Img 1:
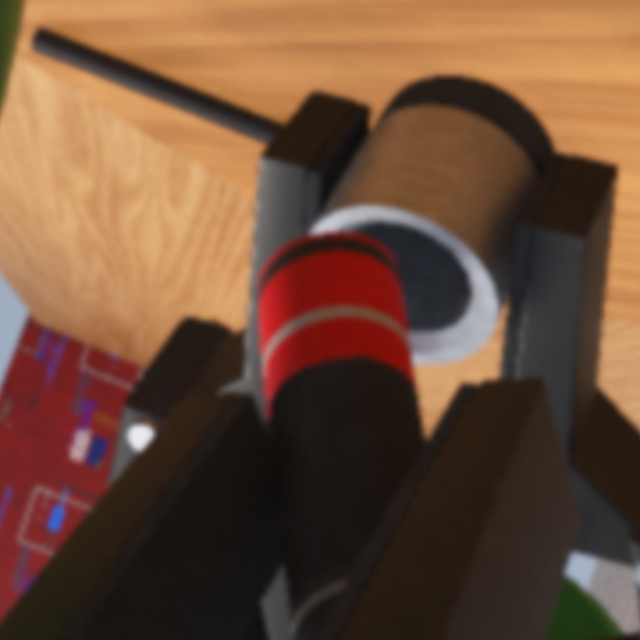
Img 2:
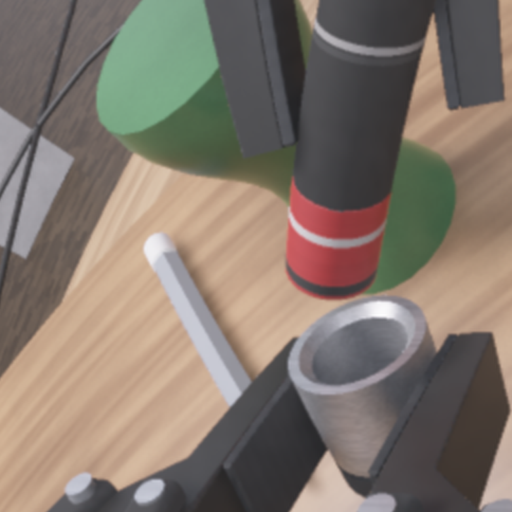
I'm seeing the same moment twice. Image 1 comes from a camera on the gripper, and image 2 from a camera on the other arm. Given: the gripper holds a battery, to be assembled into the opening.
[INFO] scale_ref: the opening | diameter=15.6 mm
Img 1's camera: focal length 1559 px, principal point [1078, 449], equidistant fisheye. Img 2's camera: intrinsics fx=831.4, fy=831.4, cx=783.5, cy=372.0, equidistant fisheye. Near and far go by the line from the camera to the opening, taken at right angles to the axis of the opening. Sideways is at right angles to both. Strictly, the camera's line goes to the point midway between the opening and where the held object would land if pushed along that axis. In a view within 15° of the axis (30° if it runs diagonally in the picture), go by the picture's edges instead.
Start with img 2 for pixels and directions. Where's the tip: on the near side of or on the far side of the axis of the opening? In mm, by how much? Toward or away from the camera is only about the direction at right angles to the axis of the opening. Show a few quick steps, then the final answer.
Img 2: tip at [331, 269], opening at [355, 341]
Img 1: tip at [328, 282], opening at [398, 288]
Let g be the gap along the axis, d the offset away from img 2's camera, and s the offset to the right in img 2
s ≈ 0.6 mm
In img 2 it looks 11.4 mm out along the axis: 0.83 g + 0.55 d = 11.4
In img 1 it looks 2.5 mm out along the axis: 0.75 g - 0.38 d - 0.54 s = 2.5
Solving: g = 8.1 mm, d = 8.5 mm
=> 8.5 mm to the far side
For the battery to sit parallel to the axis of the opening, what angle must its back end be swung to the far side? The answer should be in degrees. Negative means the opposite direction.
+16
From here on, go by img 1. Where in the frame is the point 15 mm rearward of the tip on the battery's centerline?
[342, 398]
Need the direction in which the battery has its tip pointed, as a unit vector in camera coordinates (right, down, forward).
[-0.38, -0.77, 0.51]
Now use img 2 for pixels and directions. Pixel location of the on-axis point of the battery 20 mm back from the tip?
[346, 157]
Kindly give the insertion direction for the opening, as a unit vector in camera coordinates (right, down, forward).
[0.01, 0.74, 0.67]
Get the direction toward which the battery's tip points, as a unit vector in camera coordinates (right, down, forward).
[-0.43, 0.66, 0.61]
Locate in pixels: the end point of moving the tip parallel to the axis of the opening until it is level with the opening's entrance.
[347, 312]
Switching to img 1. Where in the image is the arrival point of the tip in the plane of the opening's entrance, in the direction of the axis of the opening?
[357, 228]
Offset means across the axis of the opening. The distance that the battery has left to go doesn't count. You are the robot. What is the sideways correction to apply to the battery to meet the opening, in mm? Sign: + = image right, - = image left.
+6.7 mm
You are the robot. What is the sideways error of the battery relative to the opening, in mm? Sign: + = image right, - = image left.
-6.7 mm
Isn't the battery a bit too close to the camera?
Yes
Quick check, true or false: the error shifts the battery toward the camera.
True
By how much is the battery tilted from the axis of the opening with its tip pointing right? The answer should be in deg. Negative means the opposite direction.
-25
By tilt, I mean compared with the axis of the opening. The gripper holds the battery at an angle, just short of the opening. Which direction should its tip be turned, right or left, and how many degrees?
Right, 25 degrees
